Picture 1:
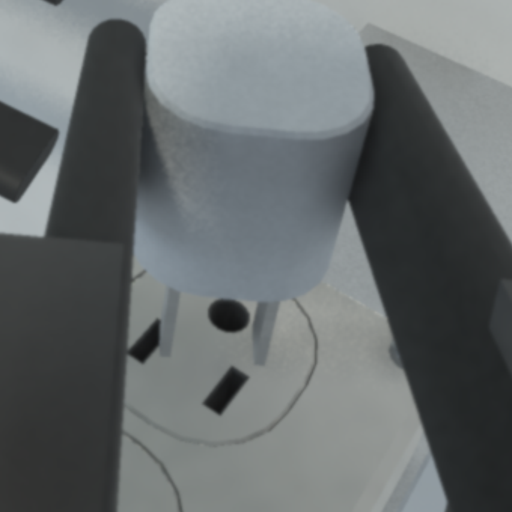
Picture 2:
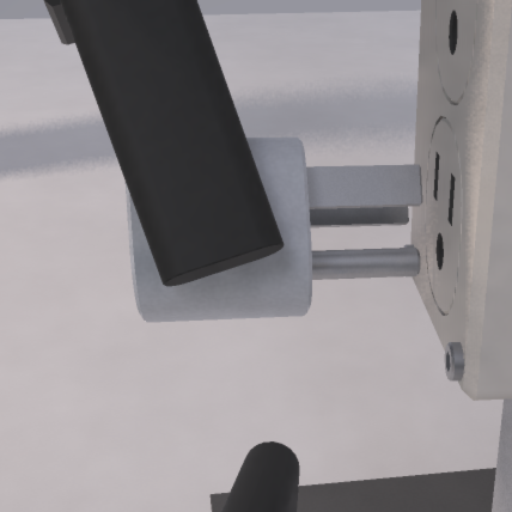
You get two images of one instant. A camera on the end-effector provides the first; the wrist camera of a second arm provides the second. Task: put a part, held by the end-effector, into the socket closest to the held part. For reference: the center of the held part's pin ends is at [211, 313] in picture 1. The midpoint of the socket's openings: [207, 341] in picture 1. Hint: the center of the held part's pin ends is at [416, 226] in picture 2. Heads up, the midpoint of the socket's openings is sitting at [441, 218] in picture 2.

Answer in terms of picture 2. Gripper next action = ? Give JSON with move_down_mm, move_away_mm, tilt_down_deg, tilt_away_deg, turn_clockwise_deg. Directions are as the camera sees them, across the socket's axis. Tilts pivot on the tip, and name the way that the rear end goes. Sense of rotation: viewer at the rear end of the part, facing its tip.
{"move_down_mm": -1.3, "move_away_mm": 0.3, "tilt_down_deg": 0, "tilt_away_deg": 1, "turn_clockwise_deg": 32}

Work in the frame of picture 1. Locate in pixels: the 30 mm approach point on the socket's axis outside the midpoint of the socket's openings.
[239, 191]

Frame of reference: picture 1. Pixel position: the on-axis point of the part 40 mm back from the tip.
[252, 93]

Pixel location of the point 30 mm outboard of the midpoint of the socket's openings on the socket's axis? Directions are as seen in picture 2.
[262, 222]

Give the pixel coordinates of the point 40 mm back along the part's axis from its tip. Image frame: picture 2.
[173, 233]

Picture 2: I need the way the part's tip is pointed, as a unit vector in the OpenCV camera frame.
[0.99, -0.06, 0.14]

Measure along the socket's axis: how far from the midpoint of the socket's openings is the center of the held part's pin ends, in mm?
4.5 mm

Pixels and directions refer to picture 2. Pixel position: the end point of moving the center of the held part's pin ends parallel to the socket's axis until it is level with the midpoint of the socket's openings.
[442, 226]

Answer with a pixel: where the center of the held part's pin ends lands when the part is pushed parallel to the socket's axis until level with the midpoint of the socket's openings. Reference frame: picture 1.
[207, 333]

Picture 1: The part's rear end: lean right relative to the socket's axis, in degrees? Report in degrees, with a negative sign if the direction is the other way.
-1

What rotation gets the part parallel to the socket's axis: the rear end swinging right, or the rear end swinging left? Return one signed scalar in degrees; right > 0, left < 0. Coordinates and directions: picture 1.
1
